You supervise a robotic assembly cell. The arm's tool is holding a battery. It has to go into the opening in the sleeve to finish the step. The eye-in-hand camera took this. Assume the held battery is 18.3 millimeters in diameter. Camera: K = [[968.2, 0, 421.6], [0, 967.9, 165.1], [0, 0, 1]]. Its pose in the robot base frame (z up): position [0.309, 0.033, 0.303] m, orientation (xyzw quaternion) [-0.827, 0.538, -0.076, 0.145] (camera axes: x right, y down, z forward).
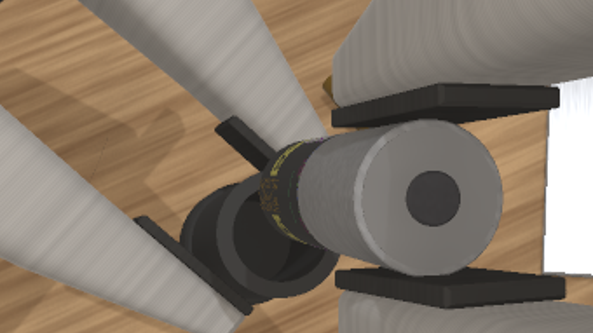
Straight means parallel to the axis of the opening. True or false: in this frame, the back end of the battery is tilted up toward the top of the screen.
False

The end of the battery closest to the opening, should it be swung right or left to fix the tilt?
It should be swung left.

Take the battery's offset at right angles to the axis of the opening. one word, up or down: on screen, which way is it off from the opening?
up

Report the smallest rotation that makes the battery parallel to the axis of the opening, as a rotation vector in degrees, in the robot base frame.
[-1, 6, 3]

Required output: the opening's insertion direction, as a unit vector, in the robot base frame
[0.00, 0.42, -0.91]

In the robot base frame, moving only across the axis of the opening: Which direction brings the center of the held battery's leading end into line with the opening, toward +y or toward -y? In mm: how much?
2.7 mm -y

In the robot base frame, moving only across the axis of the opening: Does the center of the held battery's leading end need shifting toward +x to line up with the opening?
No

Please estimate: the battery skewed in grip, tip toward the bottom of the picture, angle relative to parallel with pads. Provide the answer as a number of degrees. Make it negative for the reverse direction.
-2

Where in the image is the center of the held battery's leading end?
[310, 191]

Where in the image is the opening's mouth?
[281, 232]

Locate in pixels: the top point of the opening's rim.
[282, 184]

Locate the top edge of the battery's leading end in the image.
[312, 140]

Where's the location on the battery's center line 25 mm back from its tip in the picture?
[344, 193]

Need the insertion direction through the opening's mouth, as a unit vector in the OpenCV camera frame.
[-0.36, 0.13, 0.92]

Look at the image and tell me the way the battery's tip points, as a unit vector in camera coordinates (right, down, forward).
[-0.32, 0.01, 0.95]

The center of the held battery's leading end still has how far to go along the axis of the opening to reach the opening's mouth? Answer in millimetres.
Unclear when looking along the axis: probably 7 to 28 mm. A side view would settle it.

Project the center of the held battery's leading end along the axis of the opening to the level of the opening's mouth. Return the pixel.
[280, 204]

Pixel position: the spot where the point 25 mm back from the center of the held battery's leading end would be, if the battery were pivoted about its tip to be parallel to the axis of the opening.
[350, 173]
